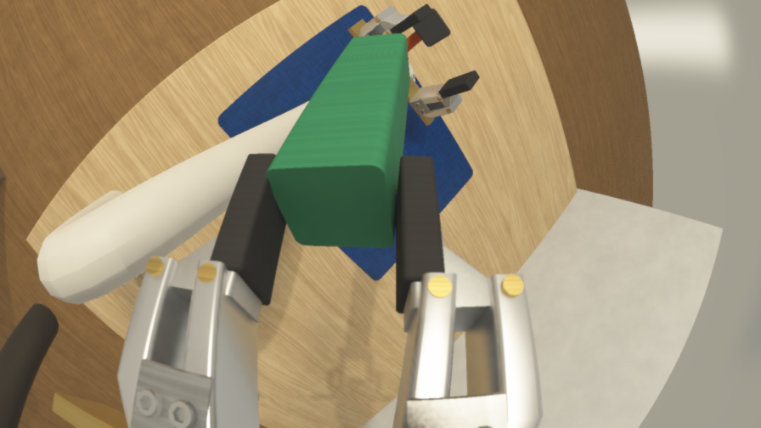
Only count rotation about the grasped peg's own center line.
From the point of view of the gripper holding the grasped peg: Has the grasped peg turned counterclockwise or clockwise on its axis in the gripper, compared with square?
Counterclockwise

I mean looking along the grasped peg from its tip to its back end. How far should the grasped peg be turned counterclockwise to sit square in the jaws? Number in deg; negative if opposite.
+8

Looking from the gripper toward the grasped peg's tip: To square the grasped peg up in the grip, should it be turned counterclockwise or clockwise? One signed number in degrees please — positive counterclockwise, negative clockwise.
-8
